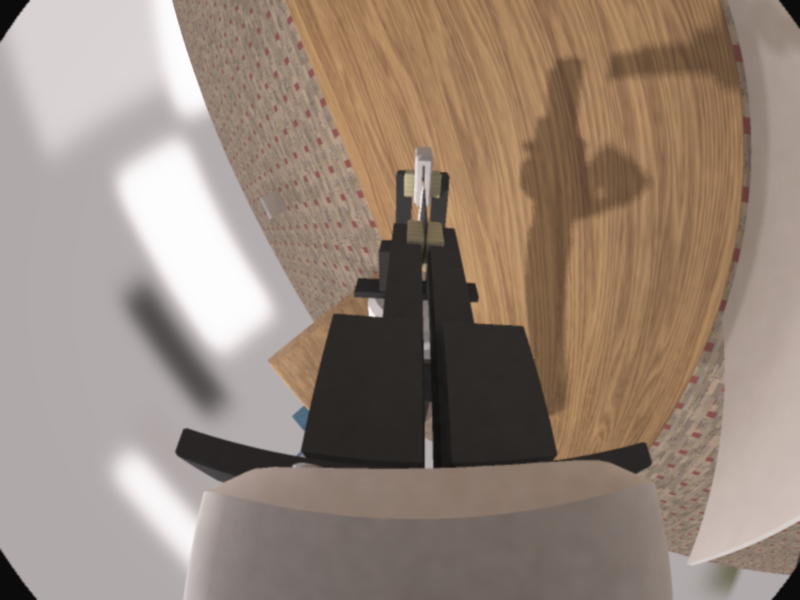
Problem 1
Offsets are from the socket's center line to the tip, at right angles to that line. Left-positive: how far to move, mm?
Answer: -1.4 mm

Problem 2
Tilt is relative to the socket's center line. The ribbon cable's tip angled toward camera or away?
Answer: away

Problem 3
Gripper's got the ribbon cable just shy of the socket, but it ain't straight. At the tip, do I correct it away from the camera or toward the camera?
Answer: Toward

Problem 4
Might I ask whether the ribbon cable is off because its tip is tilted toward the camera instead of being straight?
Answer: No

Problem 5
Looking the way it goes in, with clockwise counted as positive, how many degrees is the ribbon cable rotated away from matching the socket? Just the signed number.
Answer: +3

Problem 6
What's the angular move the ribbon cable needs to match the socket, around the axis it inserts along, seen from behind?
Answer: 3 degrees counterclockwise

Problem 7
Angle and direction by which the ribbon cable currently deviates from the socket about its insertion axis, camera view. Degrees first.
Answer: 3° clockwise

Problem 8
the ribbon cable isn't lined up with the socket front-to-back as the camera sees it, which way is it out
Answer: forward, toward the camera

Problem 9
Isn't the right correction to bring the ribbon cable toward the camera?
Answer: No
